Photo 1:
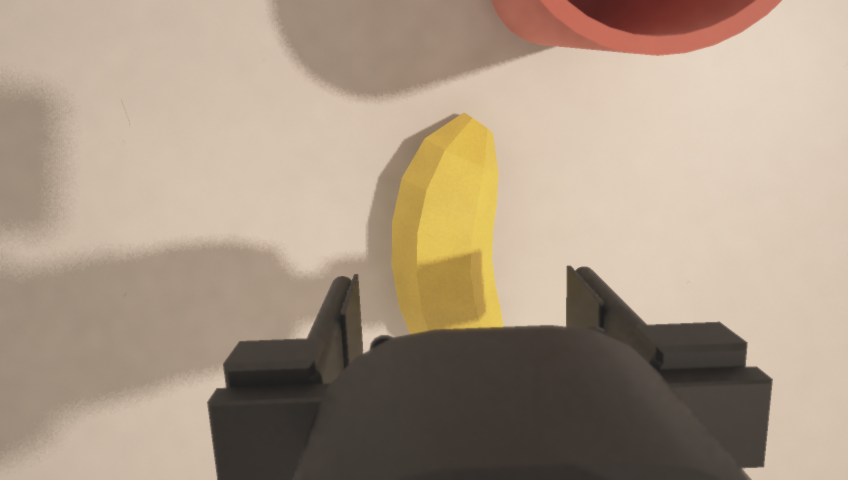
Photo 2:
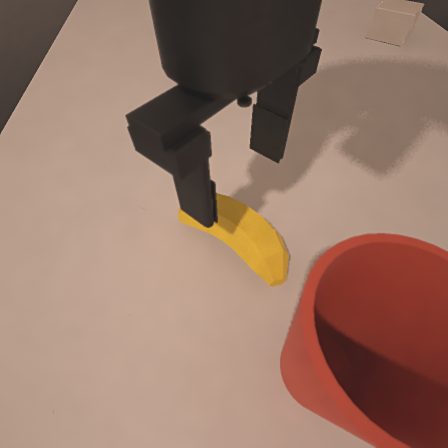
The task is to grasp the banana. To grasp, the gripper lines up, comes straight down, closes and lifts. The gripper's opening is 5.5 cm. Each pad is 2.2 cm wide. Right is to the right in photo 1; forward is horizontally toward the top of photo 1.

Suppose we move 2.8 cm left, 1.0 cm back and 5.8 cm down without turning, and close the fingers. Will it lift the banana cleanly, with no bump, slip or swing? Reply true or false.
false

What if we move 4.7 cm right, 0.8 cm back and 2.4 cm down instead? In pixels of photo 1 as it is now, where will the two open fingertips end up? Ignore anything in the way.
[521, 308] and [698, 301]
